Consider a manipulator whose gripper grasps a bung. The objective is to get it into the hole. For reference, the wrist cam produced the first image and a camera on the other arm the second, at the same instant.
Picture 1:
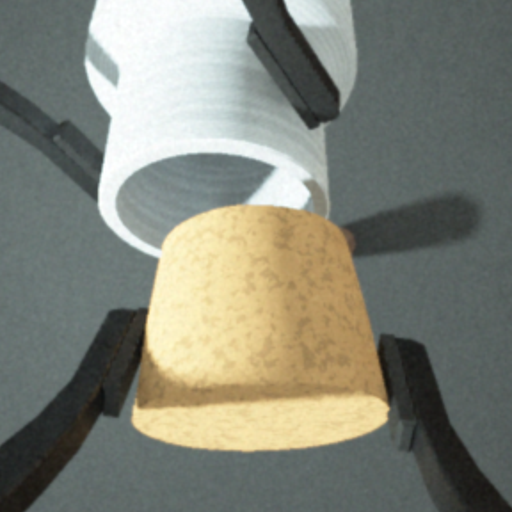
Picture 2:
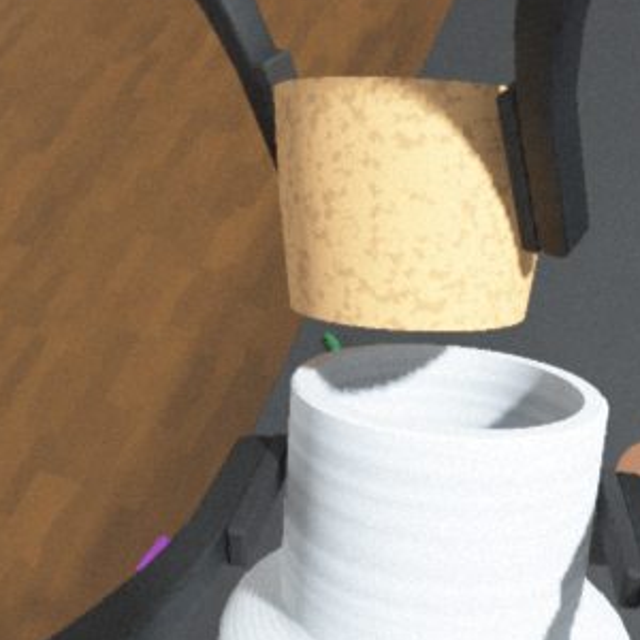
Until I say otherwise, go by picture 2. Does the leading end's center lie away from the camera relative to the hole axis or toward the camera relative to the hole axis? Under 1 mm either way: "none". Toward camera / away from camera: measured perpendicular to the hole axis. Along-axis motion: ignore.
Away

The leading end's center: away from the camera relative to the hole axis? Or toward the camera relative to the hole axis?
Away

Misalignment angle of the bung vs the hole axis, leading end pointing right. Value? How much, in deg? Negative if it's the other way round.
2

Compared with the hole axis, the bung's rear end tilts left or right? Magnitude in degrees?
Left, 2 deg

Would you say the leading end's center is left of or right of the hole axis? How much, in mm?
Left, 5.9 mm

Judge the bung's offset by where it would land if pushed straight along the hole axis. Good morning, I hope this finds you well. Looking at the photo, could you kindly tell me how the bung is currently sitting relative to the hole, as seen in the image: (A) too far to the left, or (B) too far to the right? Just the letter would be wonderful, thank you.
A

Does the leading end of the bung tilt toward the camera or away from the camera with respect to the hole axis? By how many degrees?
Toward, 1 deg

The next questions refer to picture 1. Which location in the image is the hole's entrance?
[214, 214]

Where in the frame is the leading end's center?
[254, 255]

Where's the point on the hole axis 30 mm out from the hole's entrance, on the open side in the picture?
[205, 395]

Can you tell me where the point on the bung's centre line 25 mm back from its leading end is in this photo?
[260, 418]

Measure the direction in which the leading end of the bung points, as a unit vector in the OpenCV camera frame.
[-0.02, -0.83, 0.56]

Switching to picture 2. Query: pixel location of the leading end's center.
[408, 307]

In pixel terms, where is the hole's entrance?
[449, 382]

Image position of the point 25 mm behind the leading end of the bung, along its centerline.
[418, 102]

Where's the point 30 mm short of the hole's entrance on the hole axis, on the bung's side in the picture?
[472, 132]

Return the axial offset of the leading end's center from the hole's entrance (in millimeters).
8.2 mm

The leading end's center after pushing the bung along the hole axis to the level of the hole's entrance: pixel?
[402, 370]

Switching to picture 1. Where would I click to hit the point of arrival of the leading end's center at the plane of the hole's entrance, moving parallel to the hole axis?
[254, 211]
